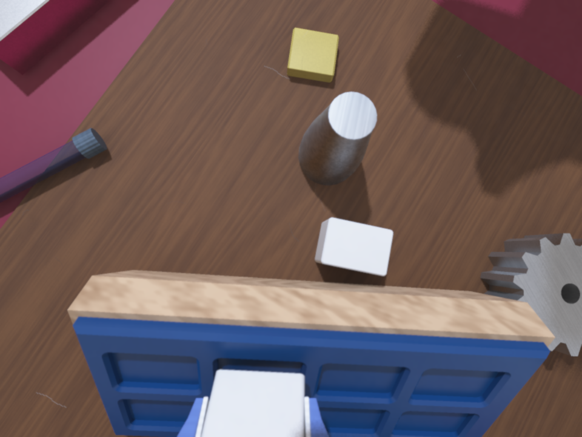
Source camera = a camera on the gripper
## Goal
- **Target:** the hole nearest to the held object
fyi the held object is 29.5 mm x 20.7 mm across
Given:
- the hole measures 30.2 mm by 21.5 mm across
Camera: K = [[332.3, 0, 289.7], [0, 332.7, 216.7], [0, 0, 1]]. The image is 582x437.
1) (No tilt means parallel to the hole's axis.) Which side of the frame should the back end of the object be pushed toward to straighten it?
Right
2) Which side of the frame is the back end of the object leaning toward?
Left
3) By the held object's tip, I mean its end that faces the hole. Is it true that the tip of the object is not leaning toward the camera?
No
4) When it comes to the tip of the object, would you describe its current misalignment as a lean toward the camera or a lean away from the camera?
Toward
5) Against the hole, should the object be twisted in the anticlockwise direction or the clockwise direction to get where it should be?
clockwise
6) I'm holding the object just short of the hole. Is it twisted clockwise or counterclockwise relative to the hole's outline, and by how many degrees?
Counterclockwise, 4 degrees.
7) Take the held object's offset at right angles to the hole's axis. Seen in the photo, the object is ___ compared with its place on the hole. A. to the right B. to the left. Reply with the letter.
A
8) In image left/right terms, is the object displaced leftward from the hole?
No
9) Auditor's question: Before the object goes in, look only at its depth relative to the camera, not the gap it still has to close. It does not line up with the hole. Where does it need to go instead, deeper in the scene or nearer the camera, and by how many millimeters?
Deeper in the scene, 3 mm
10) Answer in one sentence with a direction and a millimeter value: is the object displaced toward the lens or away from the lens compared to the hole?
It is displaced 3 mm toward the lens.
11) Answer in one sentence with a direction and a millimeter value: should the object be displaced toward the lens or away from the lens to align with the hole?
It should be displaced 3 mm away from the lens.
